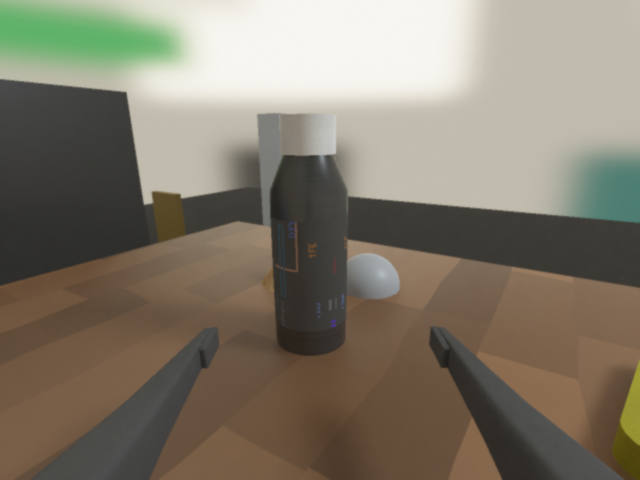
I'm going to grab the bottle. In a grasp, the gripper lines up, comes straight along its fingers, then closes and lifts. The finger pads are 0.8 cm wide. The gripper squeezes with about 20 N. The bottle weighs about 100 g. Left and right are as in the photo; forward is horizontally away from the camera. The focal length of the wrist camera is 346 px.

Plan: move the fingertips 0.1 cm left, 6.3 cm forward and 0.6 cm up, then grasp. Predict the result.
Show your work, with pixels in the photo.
Open fingertips: [247, 263] and [392, 262]
Their height above the table: 4.7 cm
Way in: clear.
The fingers overlap it by 1.7 cm from their tips.
Width at the pads: 4.0 cm
Once gripped, the pads press on it about 15° from head-on.
Weight: about 100 g
Center of mass: [309, 247]
The pads can hold that.
Answer: It's held firmly, and lifts cleanly.

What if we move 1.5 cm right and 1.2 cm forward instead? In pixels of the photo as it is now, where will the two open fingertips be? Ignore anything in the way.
[264, 319] and [457, 318]

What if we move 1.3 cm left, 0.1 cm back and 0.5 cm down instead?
[186, 349] and [395, 348]

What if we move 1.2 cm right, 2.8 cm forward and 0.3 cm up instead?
[262, 295] and [437, 295]

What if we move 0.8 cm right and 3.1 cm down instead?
[246, 402] and [443, 402]
